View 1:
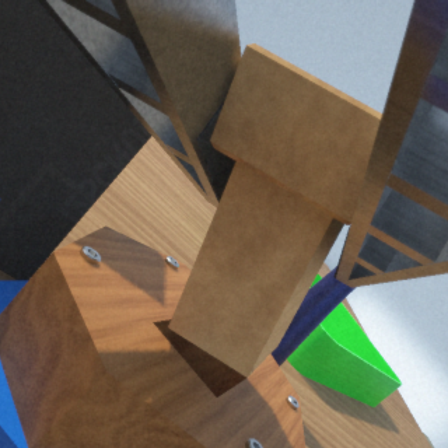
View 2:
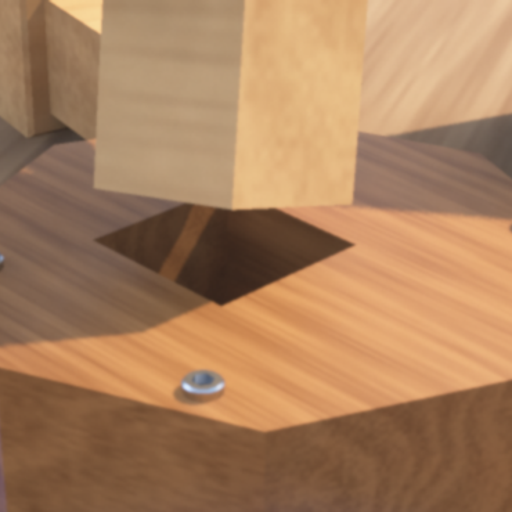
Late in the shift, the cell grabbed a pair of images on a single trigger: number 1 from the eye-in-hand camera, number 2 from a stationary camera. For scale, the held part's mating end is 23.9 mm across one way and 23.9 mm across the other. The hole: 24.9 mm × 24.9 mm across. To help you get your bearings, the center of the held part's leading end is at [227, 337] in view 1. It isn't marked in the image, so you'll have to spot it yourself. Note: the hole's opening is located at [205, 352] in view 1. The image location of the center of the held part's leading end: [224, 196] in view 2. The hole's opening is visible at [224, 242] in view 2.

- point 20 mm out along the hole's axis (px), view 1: [256, 304]
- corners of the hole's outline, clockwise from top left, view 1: [152, 322], [195, 315], [248, 377], [216, 398]
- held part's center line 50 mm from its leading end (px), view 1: [312, 163]
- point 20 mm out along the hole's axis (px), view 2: [225, 101]
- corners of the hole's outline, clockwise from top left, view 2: [92, 240], [228, 185], [356, 244], [221, 306]
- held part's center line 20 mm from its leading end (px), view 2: [233, 39]
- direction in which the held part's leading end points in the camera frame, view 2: [-0.07, 0.97, 0.21]
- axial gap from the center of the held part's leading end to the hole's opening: 7.4 mm
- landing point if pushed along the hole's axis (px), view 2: [223, 247]
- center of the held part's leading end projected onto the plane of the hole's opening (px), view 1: [209, 354]
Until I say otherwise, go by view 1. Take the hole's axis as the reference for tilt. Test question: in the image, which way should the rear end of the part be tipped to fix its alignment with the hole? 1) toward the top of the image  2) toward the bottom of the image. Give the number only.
2
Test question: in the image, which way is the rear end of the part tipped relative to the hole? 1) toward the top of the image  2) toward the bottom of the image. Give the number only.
1
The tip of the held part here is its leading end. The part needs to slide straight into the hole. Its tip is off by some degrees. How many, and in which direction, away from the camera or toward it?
10 degrees, away from the camera.
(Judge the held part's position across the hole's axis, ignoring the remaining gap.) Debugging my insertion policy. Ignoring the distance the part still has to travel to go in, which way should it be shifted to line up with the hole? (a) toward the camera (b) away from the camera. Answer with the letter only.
a
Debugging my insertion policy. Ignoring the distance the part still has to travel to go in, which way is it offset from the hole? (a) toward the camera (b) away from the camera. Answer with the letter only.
b
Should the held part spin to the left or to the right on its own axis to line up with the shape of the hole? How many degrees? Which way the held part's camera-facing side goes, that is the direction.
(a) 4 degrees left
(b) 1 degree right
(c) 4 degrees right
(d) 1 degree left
a
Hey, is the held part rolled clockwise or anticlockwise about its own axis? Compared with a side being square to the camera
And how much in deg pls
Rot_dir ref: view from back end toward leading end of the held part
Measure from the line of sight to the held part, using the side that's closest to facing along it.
clockwise, 14 degrees
